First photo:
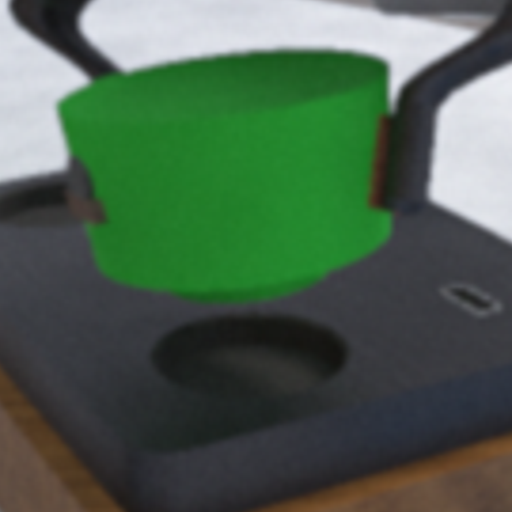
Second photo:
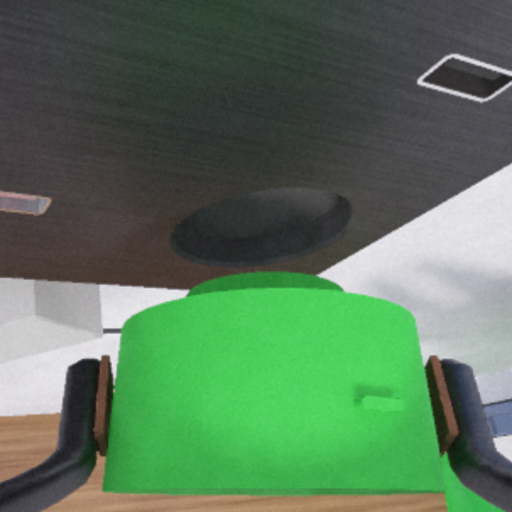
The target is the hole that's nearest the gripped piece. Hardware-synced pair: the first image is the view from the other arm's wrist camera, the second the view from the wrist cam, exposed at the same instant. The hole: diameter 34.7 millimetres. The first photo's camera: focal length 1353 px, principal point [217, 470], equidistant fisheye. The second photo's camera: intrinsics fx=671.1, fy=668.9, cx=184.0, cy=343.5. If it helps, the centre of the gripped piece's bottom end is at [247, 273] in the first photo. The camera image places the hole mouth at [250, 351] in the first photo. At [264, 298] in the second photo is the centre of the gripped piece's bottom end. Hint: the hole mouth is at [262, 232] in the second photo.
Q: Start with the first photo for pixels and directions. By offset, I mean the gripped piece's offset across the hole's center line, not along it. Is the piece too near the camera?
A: No
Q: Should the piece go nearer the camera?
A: Yes
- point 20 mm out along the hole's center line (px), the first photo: [247, 249]
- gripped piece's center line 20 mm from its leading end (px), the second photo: [266, 404]
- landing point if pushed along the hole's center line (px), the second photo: [254, 228]
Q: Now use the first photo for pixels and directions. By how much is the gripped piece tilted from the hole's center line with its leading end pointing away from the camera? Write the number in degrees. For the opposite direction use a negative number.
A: -3
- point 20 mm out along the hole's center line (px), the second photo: [276, 330]
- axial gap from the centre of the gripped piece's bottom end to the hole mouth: 14.2 mm
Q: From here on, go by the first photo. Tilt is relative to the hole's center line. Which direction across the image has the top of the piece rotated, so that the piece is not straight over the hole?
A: Left
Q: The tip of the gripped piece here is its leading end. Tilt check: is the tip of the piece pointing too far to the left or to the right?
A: right
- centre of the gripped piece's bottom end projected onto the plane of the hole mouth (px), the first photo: [249, 345]
